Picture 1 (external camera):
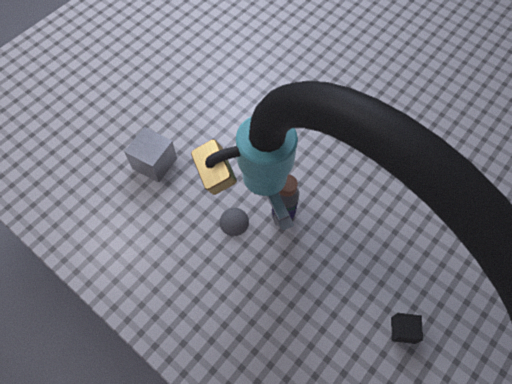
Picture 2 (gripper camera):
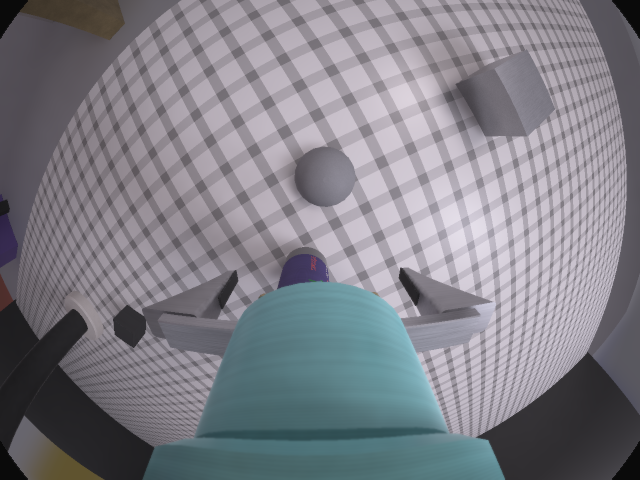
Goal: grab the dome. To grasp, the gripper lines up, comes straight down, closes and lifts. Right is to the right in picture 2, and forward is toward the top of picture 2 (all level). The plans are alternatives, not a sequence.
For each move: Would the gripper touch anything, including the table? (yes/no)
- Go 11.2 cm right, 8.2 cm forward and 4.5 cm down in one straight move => no
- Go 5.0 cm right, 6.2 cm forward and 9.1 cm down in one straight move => yes
